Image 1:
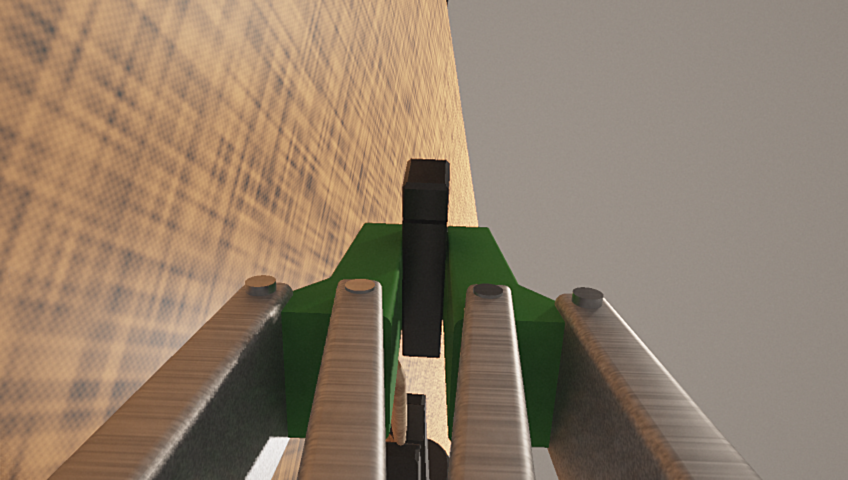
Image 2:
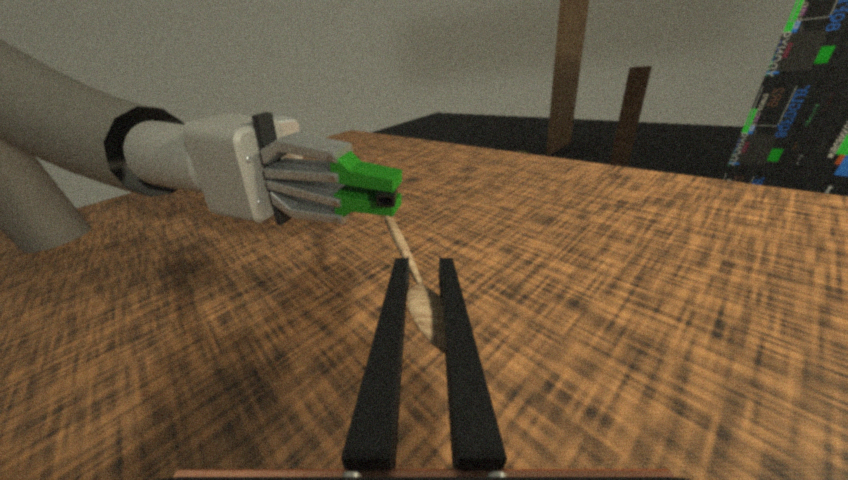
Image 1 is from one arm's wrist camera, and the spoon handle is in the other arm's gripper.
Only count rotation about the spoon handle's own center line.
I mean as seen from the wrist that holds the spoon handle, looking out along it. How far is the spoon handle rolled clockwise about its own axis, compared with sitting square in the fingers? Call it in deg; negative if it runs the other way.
32
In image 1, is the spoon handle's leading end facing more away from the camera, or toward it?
Toward
